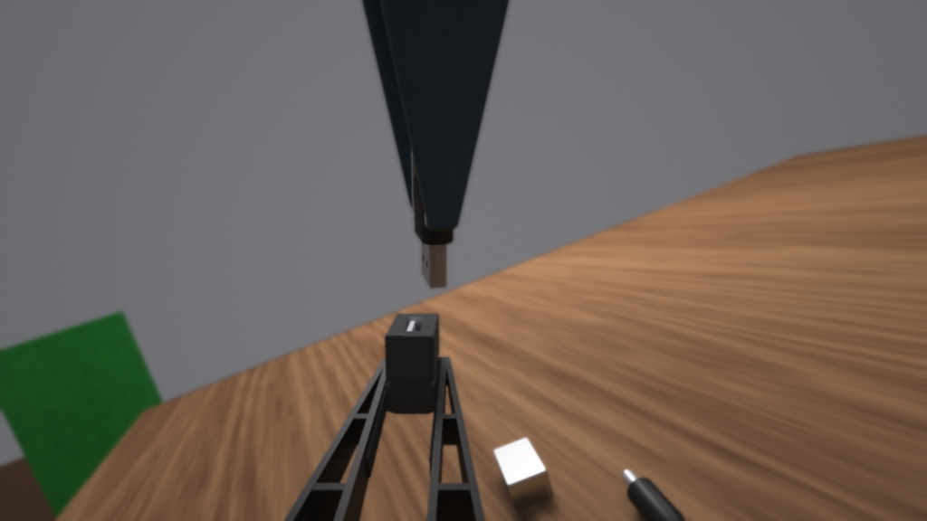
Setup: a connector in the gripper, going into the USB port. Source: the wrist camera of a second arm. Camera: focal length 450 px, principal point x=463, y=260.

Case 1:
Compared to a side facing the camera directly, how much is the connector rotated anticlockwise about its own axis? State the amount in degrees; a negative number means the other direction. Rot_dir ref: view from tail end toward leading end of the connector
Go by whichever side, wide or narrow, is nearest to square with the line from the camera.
12
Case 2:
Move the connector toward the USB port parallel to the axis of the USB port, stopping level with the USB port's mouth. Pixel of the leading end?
x=434, y=332
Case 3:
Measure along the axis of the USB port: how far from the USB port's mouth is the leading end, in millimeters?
14.7 mm
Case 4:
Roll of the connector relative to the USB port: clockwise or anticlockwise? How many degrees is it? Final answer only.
anticlockwise, 17 degrees
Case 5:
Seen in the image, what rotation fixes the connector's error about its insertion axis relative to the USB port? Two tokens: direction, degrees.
clockwise 17
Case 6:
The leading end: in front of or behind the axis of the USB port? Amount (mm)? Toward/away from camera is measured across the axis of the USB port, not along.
in front, 7.9 mm
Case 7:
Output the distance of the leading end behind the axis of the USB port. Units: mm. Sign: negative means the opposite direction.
-7.9
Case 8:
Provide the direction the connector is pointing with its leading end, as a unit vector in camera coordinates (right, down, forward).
[-0.01, 0.95, 0.30]
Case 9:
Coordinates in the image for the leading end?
x=433, y=280
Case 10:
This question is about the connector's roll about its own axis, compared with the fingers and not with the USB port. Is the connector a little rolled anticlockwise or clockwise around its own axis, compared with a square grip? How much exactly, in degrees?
0 degrees
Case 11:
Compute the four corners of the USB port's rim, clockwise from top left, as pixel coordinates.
x=408, y=317, x=424, y=317, x=420, y=331, x=402, y=330
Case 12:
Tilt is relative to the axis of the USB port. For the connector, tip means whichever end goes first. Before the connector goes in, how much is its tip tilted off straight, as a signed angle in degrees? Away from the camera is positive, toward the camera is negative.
+6°
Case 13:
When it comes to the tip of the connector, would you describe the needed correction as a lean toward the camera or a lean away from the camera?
Toward
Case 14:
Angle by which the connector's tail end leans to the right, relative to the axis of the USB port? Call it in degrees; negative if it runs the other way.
0
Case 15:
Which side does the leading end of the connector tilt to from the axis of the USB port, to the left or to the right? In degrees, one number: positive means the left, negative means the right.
0
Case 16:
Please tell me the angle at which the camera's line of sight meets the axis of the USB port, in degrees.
71 degrees
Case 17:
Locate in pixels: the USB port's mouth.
x=413, y=323
